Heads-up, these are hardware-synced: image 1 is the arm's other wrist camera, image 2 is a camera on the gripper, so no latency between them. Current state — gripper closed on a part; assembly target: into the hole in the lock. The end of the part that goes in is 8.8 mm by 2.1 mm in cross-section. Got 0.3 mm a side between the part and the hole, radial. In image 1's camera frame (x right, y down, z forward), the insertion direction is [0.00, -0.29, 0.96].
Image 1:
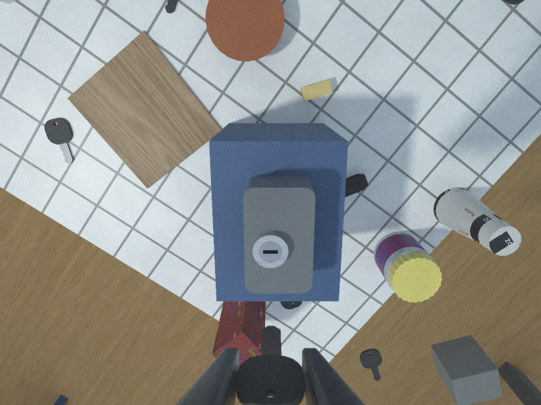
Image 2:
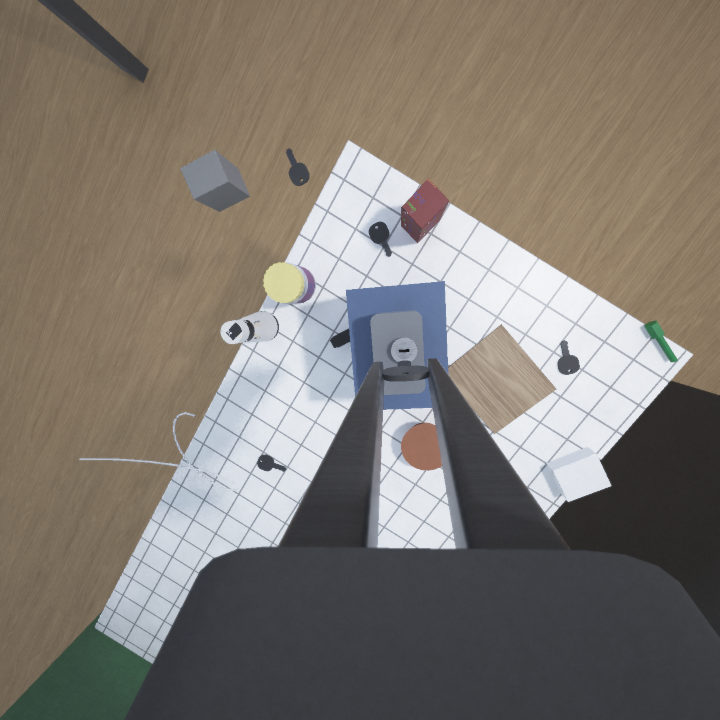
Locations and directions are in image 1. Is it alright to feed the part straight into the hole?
No. Shift the part 4 mm toward the viewer. Then push it straight in.

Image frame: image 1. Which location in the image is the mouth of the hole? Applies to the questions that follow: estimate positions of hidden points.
(270, 251)

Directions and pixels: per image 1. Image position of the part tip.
(270, 327)

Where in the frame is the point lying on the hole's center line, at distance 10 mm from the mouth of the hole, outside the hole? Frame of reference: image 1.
(270, 258)

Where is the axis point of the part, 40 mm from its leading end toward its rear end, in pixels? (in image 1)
(270, 395)

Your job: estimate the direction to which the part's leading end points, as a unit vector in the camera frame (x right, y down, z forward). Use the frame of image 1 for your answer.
[0.00, -0.29, 0.96]

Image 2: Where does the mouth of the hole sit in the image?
(404, 350)

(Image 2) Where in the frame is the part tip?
(404, 362)

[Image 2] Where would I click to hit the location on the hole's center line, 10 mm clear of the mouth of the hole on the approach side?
(404, 352)

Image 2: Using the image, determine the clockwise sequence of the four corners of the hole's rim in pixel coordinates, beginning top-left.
(398, 349), (409, 349), (409, 352), (398, 352)

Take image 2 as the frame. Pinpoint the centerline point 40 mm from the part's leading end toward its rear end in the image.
(405, 375)

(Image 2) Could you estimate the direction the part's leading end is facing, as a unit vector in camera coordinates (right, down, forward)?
[0.11, -0.18, 0.98]

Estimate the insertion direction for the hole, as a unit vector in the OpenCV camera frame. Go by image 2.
[0.11, -0.18, 0.98]

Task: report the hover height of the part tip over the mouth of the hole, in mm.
74 mm

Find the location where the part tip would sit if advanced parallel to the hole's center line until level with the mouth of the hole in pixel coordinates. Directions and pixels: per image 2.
(403, 346)

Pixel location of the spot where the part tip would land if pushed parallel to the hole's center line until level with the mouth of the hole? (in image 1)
(270, 257)
